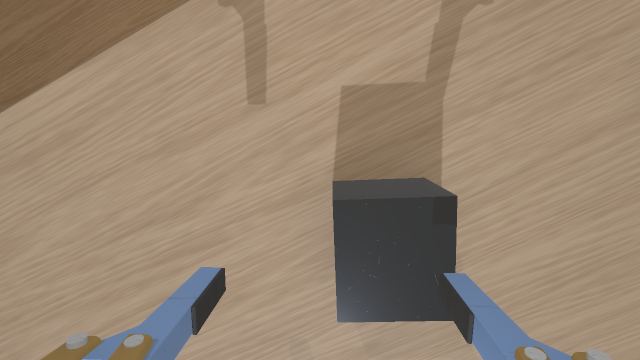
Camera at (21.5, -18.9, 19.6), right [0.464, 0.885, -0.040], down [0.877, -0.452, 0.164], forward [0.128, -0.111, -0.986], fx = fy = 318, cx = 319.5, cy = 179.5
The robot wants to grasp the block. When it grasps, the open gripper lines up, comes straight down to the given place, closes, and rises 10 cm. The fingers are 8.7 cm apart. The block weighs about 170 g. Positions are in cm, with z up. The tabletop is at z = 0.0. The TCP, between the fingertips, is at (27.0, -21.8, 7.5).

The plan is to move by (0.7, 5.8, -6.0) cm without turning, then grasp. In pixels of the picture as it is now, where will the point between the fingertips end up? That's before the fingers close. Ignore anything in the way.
(425, 200)

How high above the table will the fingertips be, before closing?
1.5 cm

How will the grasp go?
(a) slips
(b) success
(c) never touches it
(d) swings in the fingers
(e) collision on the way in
e

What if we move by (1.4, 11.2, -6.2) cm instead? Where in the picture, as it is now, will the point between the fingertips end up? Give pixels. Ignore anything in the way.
(517, 168)

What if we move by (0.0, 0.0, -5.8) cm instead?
(331, 234)

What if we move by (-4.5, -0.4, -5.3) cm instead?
(287, 171)

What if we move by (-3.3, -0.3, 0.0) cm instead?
(286, 214)
